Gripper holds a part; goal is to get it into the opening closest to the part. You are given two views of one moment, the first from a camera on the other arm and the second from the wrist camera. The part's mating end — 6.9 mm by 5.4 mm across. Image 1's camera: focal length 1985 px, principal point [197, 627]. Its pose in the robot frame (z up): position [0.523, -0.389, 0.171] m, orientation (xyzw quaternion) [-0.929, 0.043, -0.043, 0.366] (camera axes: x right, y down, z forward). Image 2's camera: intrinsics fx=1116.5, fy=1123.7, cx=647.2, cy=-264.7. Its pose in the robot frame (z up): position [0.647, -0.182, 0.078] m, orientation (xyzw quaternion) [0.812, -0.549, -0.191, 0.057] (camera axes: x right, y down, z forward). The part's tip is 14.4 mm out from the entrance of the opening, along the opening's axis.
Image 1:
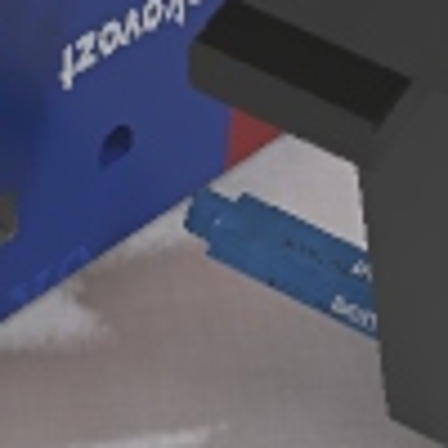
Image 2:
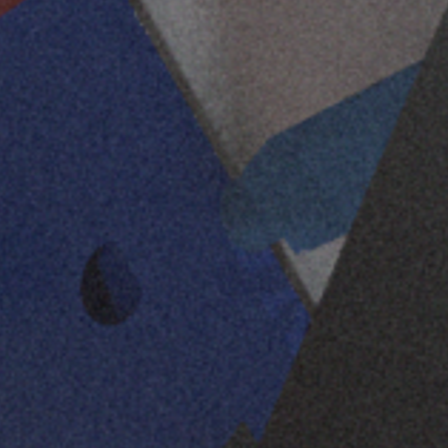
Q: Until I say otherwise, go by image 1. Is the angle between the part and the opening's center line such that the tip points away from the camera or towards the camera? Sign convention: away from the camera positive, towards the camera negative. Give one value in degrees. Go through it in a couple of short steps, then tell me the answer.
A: If it were straight, the part would be seen about 60° from end-on
It's seen about 70° from end-on
Its back end leans 70 - 60 = 10° away from the camera, so its tip points towards the camera
Final answer: -10

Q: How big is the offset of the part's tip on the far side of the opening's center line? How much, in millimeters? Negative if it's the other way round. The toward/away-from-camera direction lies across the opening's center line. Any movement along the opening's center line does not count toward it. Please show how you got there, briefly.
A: Image 1: tip at [196, 209], opening at [115, 148]
Image 2: tip at [247, 214], opening at [113, 282]
Let g be the gap along the axis, d the offset away from image 1's camera, and s the offset downward in image 1
s ≈ 2.4 mm
In image 1 it looks 14.1 mm out along the axis: 0.84 g + 0.54 d = 14.1
In image 2 it looks -3.3 mm across the axis (down is positive): -0.99 d + 0.14 s = -3.3
Solving: g = 14.4 mm, d = 3.7 mm
Final answer: 3.7

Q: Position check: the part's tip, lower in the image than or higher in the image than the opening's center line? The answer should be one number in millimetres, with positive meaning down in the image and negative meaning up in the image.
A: 2.4

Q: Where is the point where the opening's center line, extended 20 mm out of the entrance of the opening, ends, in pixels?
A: [223, 204]

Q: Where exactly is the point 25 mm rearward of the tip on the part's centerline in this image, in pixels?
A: [347, 283]

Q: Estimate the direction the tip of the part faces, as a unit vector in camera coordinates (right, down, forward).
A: [-0.85, -0.47, 0.25]

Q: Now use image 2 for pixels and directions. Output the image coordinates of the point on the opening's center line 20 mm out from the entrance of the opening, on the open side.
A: [273, 246]

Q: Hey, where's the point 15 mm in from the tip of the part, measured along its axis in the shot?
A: [368, 154]

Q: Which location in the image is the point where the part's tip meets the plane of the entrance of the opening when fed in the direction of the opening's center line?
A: [137, 240]

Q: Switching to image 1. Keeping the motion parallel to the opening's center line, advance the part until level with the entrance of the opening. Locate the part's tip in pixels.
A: [120, 170]

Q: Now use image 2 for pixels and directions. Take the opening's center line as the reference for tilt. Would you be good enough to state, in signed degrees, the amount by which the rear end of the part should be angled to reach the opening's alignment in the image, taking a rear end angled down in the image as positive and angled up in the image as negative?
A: +10°

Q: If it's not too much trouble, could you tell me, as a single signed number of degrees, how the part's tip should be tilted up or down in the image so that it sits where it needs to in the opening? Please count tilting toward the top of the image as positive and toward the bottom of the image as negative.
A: +10°

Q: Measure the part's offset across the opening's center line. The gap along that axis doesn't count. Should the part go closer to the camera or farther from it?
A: Closer

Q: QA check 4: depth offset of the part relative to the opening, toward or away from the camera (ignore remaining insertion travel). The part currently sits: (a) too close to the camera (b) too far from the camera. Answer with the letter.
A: b
